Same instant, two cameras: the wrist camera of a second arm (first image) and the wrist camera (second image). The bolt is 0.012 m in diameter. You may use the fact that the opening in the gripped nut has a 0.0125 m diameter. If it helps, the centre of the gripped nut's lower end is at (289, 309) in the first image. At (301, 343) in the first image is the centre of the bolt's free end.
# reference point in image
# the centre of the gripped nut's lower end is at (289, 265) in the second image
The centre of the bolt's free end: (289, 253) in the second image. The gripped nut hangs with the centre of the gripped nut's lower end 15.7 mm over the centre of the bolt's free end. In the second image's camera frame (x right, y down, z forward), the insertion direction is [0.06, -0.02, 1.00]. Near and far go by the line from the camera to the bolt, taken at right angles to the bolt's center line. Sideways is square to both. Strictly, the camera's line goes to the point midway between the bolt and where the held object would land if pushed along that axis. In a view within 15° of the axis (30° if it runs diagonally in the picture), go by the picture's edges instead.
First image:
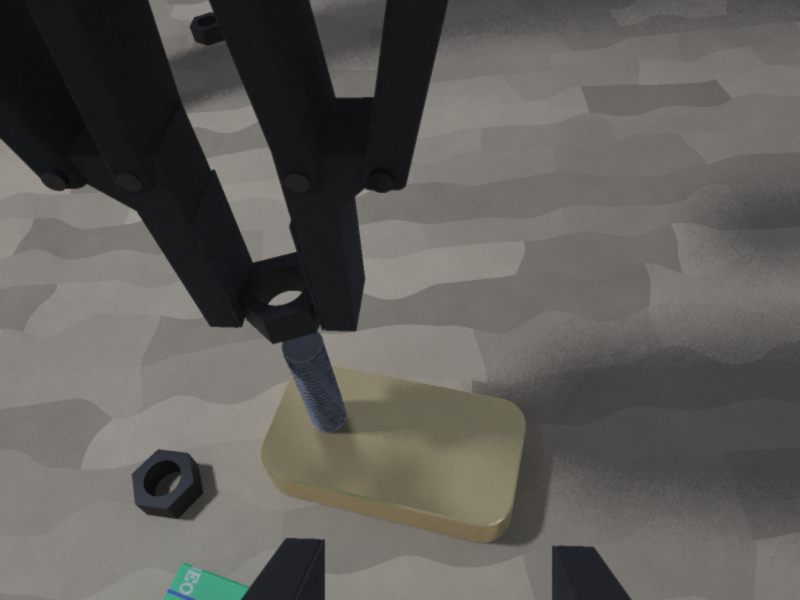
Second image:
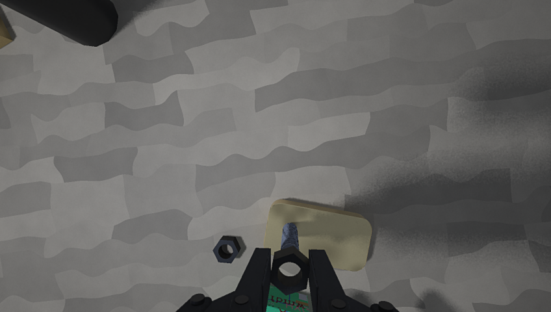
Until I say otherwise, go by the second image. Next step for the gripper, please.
It's lined up and straight, so guide it straight on.
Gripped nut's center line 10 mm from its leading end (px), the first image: (280, 285)
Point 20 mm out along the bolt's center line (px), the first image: (285, 299)
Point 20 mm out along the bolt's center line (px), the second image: (289, 268)
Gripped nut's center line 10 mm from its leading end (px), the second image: (289, 274)
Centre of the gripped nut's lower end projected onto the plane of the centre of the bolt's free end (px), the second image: (289, 253)
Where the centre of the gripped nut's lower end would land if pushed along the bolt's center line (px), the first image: (301, 343)
